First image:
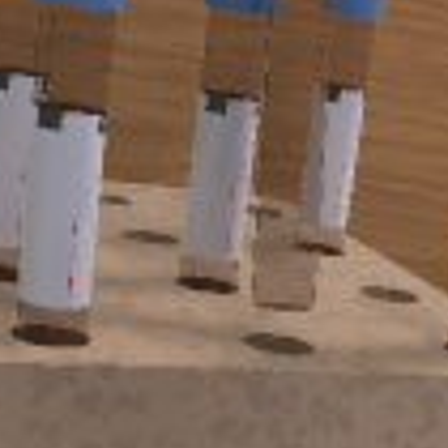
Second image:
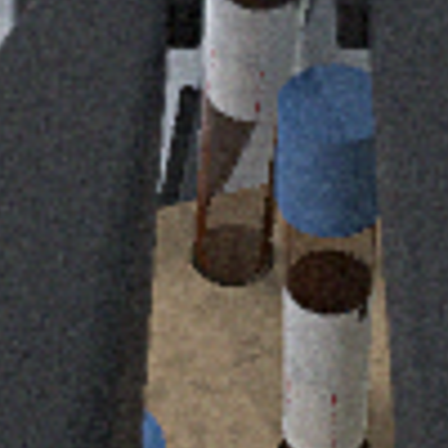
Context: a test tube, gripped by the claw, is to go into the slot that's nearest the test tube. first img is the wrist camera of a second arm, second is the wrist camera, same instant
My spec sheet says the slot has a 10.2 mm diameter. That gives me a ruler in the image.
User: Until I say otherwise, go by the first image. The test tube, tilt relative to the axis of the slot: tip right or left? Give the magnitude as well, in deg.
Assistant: 4° right
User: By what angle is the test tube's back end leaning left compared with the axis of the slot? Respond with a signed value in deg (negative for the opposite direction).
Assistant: 4
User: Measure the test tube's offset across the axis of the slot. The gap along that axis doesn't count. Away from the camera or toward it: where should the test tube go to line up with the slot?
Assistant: Toward it
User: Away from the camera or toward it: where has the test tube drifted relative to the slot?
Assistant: Away from it
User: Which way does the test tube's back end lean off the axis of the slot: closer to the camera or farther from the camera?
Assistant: farther
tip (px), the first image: (282, 307)
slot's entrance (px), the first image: (278, 344)
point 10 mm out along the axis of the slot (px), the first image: (288, 273)
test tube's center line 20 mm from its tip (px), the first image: (291, 163)
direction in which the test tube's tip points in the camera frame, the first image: [-0.06, 1.00, -0.02]
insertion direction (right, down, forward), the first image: [-0.16, 0.92, 0.35]
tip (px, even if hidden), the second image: (232, 247)
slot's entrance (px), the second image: (233, 255)
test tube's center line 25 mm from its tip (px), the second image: (240, 166)
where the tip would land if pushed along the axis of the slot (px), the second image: (232, 273)
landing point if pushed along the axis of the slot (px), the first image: (278, 338)
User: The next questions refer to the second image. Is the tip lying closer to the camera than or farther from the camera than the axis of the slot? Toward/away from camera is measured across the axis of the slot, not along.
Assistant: closer
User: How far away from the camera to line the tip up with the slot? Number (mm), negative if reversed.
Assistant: 3.0
